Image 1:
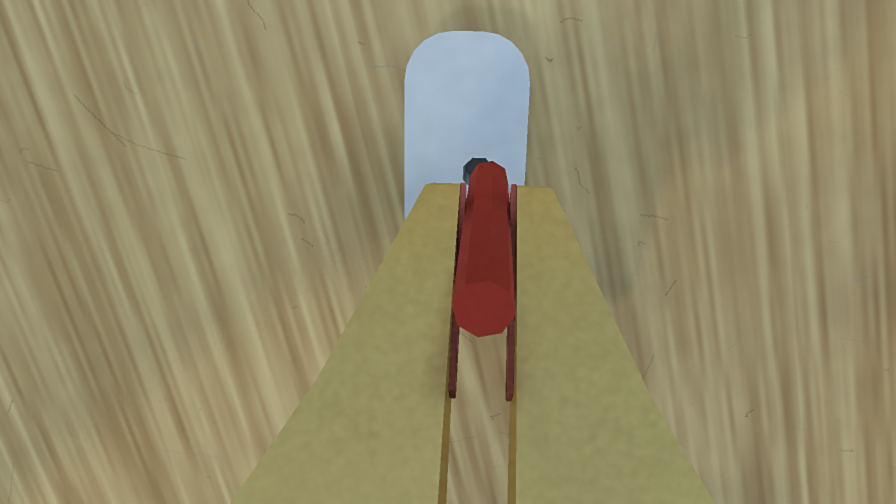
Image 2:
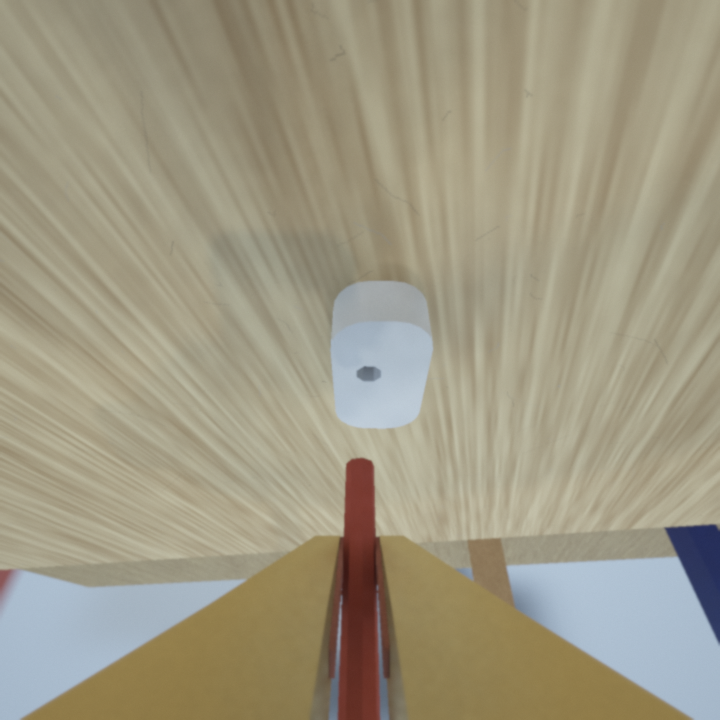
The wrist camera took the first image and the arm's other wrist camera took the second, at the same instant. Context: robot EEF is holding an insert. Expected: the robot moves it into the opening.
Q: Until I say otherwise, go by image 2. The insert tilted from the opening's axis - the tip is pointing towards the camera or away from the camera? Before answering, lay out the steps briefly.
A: If it were straight, the insert would be seen about 65° from end-on
It's seen about 60° from end-on
Its back end leans 65 - 60 = 5° towards the camera, so its tip points away from the camera
Answer: Away
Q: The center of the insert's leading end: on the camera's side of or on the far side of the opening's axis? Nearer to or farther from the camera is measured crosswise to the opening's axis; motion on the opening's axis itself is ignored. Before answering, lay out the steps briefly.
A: Tip at (360, 464), opening at (368, 374)
Gap along the axis ≈ 25.4 mm
Pushed straight in, it lands at (360, 381)
Its miss has a component of 7.7 px away from the camera
Scale that way ≈ 2.15 px/mm
Offset = 7.7 / 2.15 = 3.6 mm
Answer: Far side
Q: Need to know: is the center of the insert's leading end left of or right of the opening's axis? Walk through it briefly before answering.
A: Tip at (360, 464), opening at (368, 374)
Gap along the axis ≈ 25.4 mm
Pushed straight in, it lands at (360, 381)
Its miss has a component of 8.4 px left
Scale that way ≈ 3.54 px/mm
Offset = 8.4 / 3.54 = 2.4 mm
Answer: Left
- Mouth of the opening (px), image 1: (478, 173)
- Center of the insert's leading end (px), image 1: (489, 179)
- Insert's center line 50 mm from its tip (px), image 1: (483, 301)
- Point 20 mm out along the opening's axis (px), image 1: (476, 192)
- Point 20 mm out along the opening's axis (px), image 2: (369, 438)
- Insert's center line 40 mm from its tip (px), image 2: (359, 671)
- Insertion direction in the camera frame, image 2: [0.00, -0.77, 0.64]
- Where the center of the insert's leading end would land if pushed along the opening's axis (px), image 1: (489, 157)
